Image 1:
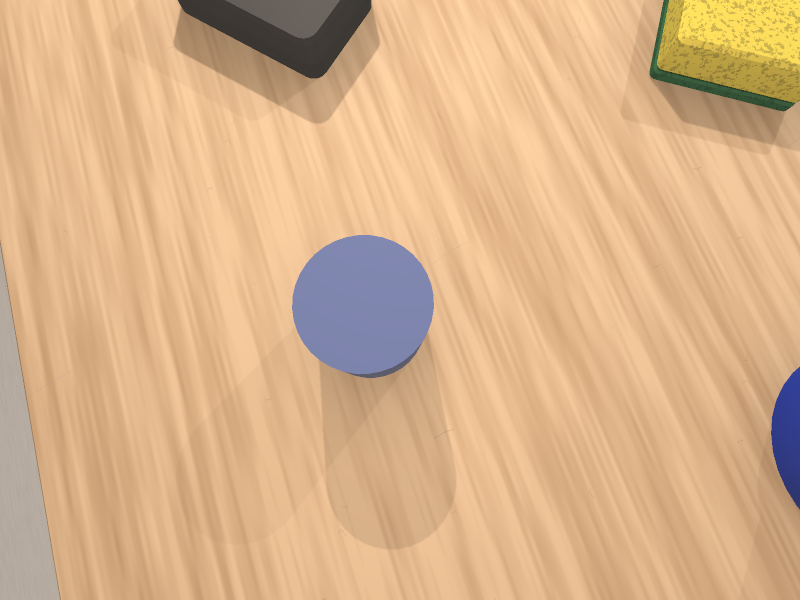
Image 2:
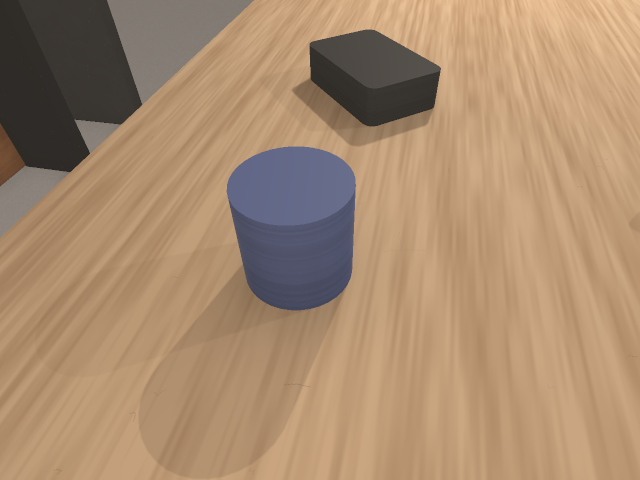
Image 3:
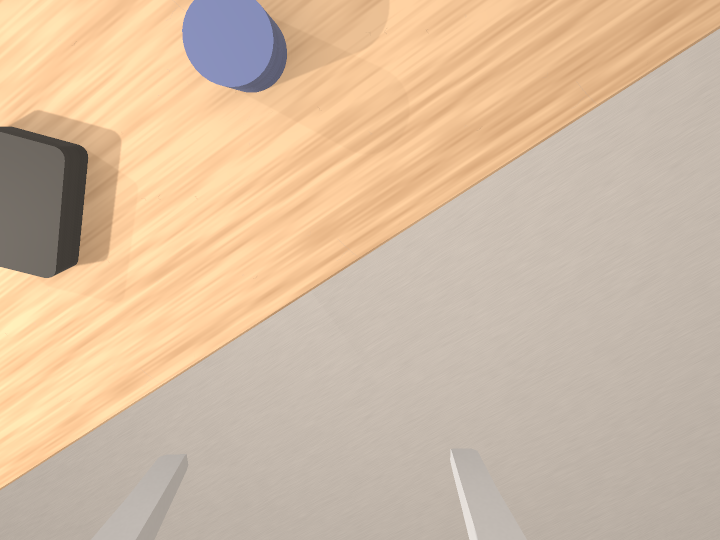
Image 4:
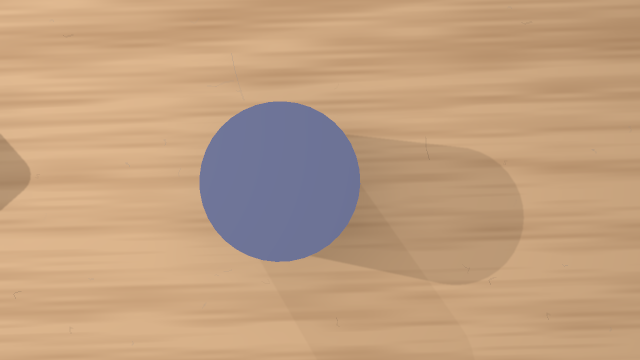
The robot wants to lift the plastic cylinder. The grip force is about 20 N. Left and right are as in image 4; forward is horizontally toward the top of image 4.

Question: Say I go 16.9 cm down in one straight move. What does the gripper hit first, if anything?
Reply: Nothing
